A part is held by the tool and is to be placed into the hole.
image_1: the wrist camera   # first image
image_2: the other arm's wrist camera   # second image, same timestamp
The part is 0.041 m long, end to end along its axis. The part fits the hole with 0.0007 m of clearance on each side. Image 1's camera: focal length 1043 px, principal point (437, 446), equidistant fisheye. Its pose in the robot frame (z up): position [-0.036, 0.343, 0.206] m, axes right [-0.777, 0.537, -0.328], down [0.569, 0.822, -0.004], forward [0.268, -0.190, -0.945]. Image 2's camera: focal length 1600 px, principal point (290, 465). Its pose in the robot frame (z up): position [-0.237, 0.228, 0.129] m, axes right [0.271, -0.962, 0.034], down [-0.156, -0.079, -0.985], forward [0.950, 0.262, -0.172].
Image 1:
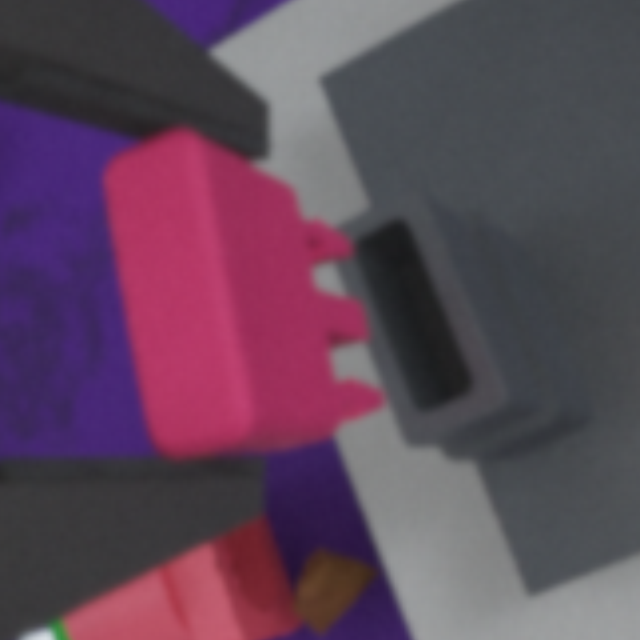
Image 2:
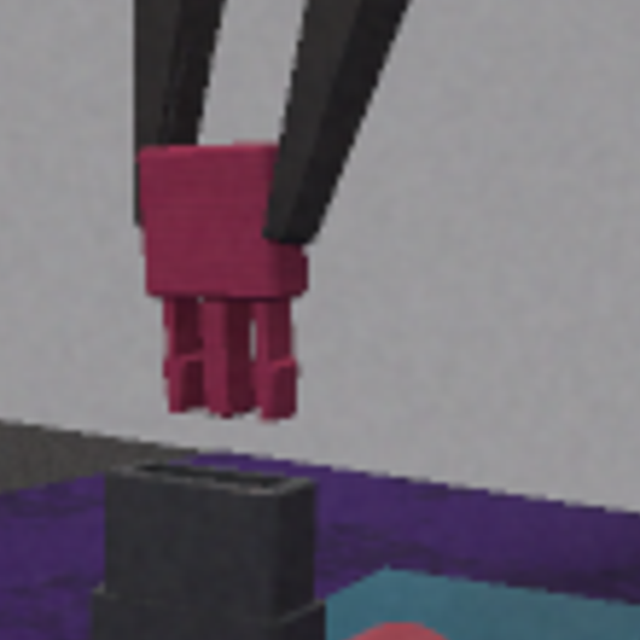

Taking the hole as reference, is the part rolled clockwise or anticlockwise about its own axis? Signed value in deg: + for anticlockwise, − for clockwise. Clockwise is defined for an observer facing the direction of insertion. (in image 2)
-11
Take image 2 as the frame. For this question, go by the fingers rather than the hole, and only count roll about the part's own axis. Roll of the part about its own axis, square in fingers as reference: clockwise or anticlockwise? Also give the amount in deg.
anticlockwise, 13°
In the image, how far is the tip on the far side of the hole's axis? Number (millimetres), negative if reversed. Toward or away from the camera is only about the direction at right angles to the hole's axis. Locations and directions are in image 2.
+5.5
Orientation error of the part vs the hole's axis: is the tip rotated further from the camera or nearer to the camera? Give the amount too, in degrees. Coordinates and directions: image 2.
further, 1°
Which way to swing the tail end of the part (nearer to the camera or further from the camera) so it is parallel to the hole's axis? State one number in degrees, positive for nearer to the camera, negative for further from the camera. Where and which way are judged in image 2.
-1
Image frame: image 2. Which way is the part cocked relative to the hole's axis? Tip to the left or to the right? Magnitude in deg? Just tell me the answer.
right, 4°
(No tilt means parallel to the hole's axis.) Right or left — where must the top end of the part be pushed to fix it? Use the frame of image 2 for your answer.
It must be pushed to the right.
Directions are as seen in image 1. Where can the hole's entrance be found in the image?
(411, 313)
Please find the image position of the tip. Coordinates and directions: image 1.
(340, 328)
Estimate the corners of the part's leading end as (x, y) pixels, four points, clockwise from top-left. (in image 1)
(296, 253), (348, 237), (385, 407), (332, 420)
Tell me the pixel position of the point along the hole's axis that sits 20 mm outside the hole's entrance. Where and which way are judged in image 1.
(344, 290)
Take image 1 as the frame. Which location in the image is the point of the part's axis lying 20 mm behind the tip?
(271, 313)
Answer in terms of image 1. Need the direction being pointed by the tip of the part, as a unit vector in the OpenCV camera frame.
[0.26, -0.03, 0.97]
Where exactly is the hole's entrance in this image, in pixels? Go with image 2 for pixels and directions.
(211, 475)
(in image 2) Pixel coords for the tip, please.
(231, 414)
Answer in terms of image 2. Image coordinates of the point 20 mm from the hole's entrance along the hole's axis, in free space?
(214, 344)
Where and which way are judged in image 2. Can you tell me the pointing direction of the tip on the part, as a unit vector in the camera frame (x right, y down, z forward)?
[0.04, 0.98, 0.20]
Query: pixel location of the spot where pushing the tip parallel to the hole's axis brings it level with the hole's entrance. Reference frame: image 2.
(230, 469)
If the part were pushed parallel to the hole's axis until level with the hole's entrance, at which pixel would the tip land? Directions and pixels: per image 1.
(368, 336)
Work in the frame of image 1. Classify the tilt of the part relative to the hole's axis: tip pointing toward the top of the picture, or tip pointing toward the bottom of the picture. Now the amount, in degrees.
0°
